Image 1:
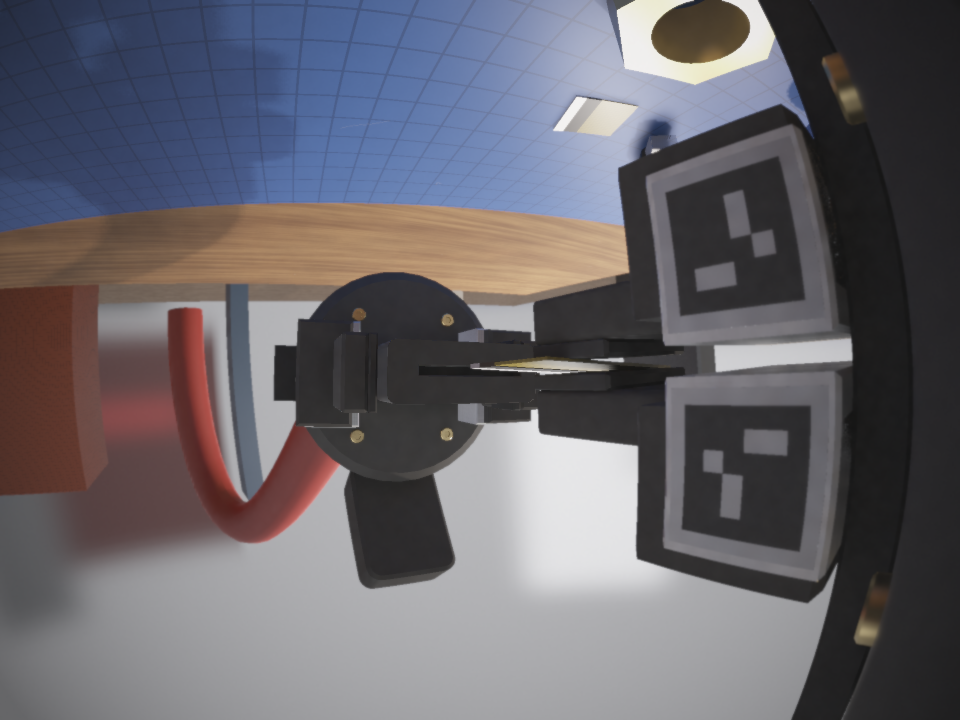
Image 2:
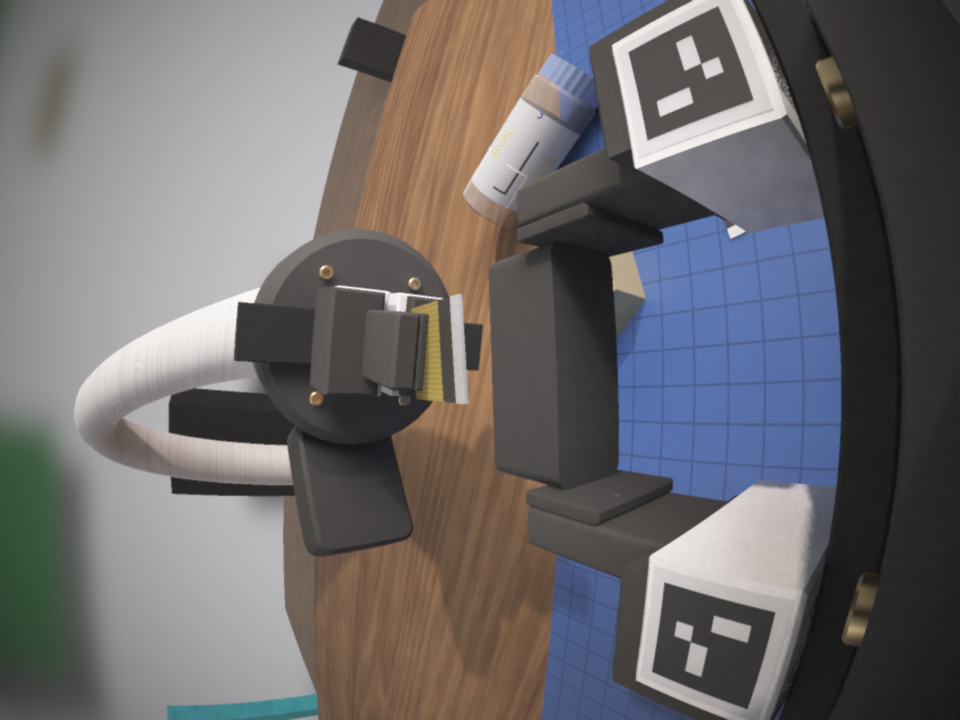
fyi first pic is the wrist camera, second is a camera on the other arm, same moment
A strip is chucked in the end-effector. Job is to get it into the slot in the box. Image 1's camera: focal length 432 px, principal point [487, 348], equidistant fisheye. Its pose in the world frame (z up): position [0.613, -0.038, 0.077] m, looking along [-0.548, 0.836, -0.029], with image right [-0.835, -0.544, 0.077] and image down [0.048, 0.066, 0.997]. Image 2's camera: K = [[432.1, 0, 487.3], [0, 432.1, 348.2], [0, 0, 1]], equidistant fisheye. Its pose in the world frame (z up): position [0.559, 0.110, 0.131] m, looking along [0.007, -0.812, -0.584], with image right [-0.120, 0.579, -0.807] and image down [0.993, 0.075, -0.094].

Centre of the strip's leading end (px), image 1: [528, 369]
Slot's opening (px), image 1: [472, 371]
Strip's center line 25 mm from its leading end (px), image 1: [614, 363]
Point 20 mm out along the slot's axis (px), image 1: [513, 368]
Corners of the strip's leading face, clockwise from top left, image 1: [471, 364], [577, 370], [577, 374], [471, 368]
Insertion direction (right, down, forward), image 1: [-0.43, 0.07, 0.90]
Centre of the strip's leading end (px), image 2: [463, 348]
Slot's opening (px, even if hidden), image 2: [524, 358]
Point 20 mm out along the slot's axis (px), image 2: [466, 361]
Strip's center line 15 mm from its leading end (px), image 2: [432, 351]
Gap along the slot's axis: 20.8 mm
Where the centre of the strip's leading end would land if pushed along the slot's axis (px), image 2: [523, 342]
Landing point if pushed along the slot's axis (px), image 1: [483, 372]
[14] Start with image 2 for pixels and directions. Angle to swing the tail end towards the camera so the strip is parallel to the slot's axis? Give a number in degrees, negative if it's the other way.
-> 0
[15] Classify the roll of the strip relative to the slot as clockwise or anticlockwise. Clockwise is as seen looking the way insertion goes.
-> Clockwise
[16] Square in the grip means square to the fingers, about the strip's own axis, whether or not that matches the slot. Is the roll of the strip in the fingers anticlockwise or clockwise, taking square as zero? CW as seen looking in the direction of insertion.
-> Clockwise
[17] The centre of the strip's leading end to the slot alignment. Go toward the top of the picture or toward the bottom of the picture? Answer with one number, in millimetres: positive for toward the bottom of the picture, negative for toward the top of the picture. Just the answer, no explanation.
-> 2.9
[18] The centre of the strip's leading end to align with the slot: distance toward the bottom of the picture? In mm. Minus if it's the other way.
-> 2.9
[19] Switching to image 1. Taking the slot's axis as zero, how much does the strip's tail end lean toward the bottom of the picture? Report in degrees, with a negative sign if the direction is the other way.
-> 0
